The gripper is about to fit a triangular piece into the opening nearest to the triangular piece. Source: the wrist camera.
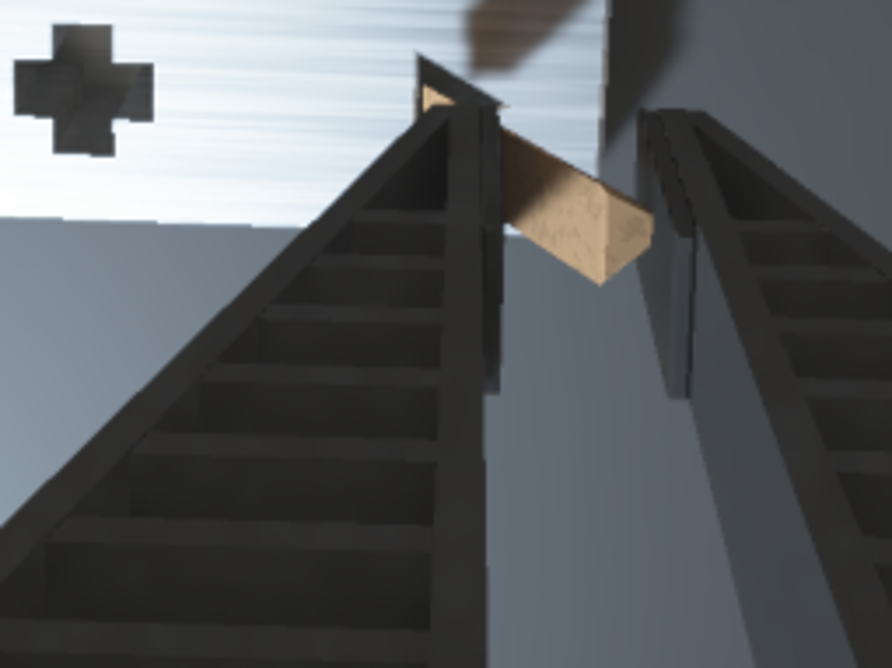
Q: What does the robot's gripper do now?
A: Tilt the triangular piece's tail end 24° left and 9° farther from the camera, pivoting on its leading end. Then guide it straight in.
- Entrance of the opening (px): (446, 103)
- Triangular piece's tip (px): (445, 123)
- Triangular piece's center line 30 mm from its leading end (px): (599, 215)
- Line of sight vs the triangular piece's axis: 28°
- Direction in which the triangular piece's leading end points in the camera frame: [-0.40, -0.10, 0.91]
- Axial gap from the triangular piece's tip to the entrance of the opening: 5 mm
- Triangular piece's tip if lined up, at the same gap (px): (444, 123)
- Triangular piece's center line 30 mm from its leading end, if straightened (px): (435, 274)
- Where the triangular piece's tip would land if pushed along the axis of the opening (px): (446, 103)
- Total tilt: 26°
